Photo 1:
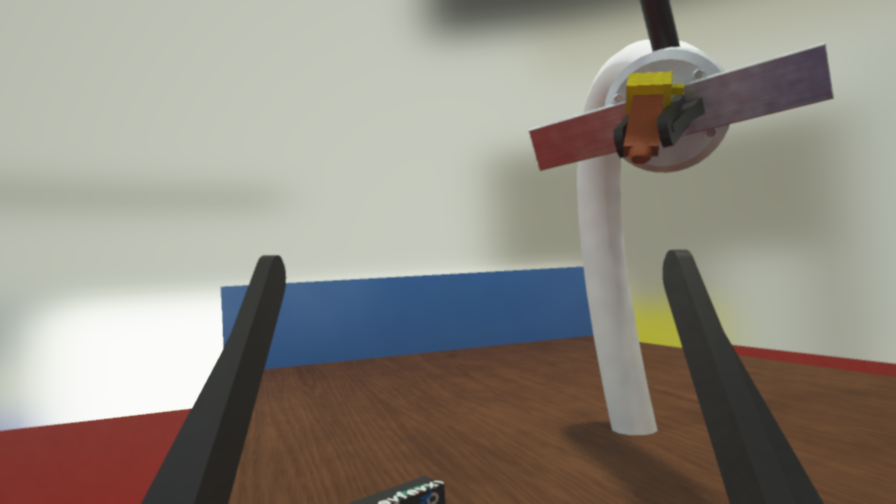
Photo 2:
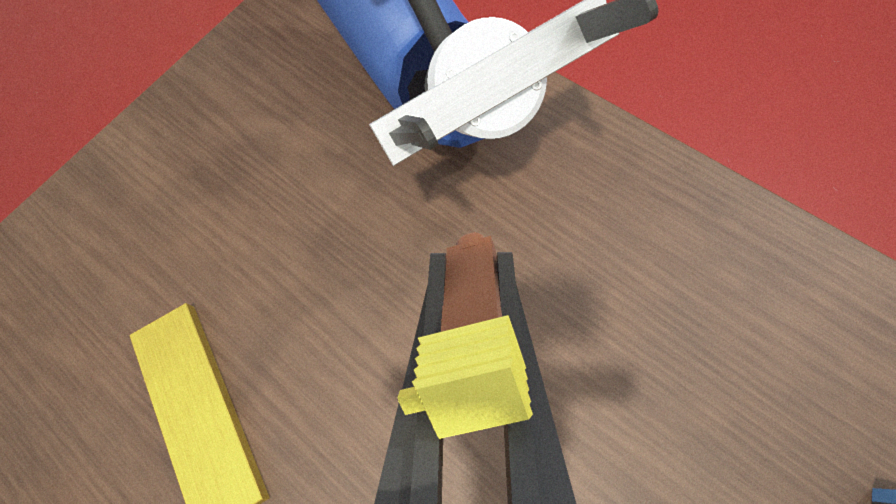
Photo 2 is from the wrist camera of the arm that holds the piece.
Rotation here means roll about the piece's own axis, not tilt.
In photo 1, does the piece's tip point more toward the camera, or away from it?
Toward
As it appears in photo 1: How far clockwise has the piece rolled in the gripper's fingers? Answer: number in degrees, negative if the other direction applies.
16
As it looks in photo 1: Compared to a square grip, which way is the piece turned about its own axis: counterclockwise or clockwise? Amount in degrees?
Clockwise, 16°
